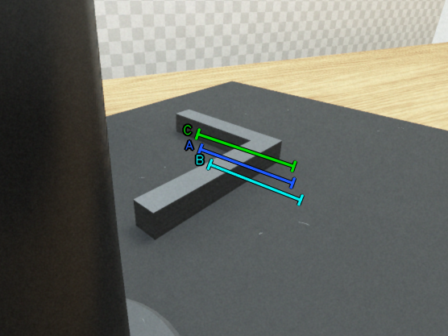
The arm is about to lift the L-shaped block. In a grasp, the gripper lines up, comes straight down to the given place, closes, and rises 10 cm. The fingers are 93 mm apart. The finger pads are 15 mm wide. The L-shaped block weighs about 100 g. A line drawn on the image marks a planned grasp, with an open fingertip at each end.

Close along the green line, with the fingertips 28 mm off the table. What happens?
The fingers miss it, and close on air.
